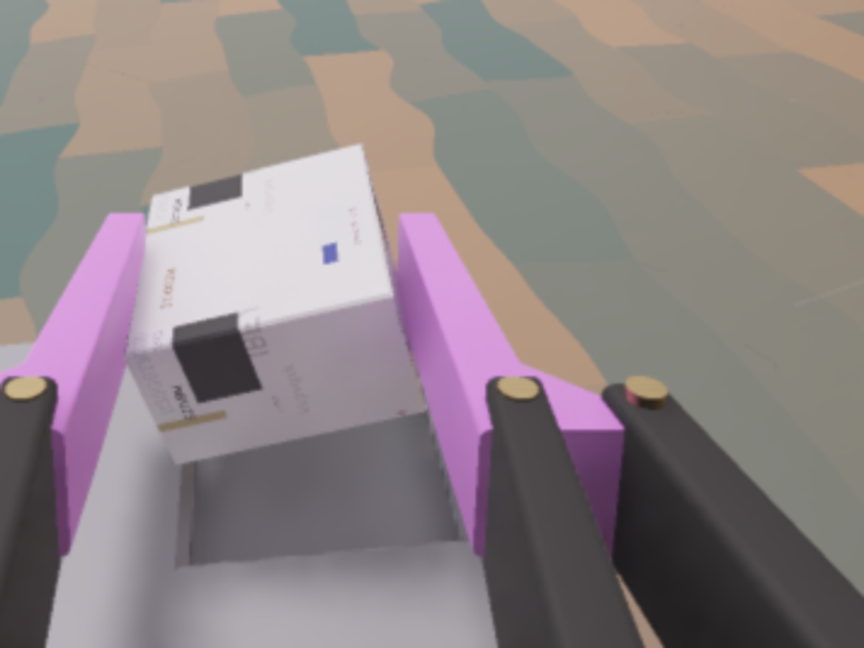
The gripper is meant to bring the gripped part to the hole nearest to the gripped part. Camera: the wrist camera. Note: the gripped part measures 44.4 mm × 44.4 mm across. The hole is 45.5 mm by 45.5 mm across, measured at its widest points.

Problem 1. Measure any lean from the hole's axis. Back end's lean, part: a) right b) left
b

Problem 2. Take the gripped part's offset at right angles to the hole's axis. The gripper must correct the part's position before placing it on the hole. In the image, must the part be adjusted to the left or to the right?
To the right

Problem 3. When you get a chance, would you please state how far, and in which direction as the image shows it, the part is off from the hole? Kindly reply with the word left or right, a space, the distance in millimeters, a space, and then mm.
left 2 mm

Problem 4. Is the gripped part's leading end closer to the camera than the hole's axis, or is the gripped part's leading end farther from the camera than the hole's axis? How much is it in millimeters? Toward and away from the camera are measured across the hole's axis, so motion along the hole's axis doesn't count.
farther, 10 mm

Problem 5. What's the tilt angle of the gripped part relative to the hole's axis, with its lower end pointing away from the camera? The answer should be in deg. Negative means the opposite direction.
5

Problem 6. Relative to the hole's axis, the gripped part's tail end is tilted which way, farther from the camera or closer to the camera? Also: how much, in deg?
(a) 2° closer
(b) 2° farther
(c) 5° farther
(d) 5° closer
d

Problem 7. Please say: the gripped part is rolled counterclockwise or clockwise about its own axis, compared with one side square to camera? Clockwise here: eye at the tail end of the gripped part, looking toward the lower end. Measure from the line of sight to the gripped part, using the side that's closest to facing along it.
clockwise

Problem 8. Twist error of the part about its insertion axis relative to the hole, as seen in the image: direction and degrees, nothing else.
clockwise 2°

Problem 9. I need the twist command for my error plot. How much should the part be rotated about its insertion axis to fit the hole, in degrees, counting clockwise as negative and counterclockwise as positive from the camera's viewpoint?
2°

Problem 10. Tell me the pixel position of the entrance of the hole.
(313, 438)

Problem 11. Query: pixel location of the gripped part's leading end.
(294, 345)

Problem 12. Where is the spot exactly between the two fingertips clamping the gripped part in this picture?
(271, 256)

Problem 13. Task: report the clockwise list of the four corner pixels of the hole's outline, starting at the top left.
(197, 366), (410, 346), (462, 531), (187, 556)

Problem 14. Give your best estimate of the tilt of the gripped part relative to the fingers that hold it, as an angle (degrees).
76°

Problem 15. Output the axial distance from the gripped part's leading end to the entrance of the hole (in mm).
14 mm

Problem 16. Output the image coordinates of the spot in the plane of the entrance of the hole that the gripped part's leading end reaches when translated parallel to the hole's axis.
(299, 400)
